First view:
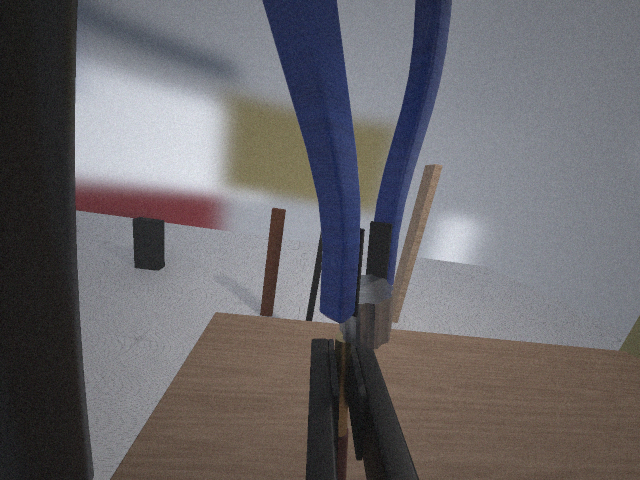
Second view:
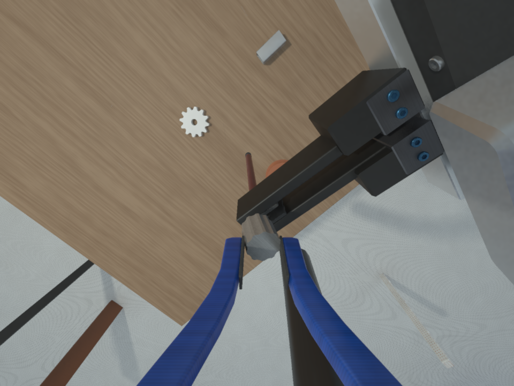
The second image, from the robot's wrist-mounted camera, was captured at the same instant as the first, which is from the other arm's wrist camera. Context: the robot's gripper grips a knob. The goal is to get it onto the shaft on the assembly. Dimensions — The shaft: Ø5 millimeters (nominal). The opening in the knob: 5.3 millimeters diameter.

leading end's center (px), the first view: [364, 329]
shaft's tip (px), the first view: [343, 336]
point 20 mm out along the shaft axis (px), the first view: [345, 277]
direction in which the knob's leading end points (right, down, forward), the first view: [0.07, 0.93, 0.36]
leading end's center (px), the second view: [256, 227]
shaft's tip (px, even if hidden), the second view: [259, 231]
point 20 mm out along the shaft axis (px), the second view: [263, 260]
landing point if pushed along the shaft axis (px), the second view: [255, 221]
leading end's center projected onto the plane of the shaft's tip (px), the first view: [363, 343]

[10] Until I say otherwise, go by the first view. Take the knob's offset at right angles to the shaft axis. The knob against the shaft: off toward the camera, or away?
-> toward the camera

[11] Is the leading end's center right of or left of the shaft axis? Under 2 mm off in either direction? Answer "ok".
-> right

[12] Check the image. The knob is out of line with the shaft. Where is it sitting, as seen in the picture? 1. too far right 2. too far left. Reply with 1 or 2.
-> 1

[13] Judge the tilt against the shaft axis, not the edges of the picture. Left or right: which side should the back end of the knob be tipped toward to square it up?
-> Right

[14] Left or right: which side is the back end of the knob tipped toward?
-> Left

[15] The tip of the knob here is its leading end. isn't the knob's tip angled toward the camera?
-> no

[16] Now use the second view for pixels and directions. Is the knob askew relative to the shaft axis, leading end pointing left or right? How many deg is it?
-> left, 7 degrees

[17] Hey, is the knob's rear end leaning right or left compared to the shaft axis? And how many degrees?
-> right, 7 degrees

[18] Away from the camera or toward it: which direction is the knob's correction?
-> Away from the camera.

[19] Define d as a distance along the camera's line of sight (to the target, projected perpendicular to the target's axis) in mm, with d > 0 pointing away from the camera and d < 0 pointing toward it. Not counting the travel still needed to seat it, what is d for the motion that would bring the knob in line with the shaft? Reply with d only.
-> 6.4
